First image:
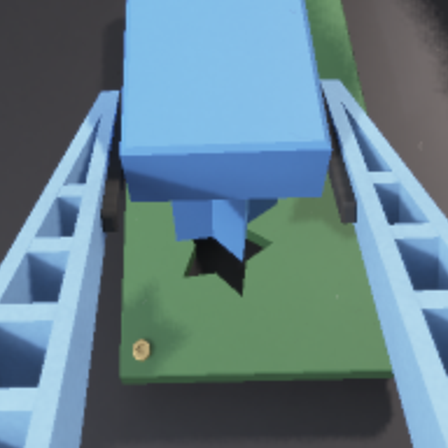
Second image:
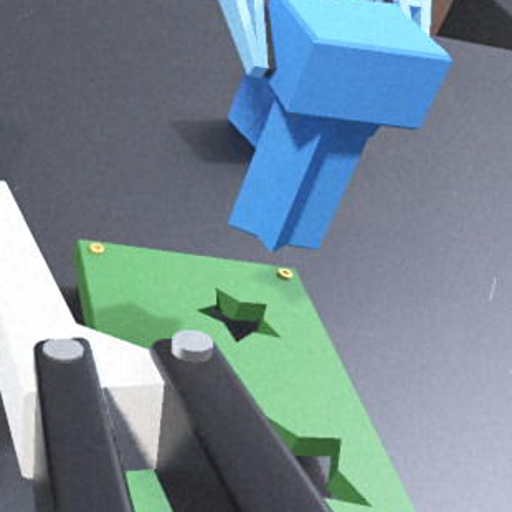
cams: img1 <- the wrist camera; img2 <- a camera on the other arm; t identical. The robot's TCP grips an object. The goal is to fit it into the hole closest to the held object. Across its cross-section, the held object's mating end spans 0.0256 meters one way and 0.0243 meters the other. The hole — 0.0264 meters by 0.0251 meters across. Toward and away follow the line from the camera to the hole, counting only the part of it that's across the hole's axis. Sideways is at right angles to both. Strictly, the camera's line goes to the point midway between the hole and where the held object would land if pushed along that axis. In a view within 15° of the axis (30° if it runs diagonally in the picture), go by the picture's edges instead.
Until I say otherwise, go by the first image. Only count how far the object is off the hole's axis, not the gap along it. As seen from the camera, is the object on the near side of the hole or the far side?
near
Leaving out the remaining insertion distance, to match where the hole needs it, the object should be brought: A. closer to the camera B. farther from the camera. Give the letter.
B
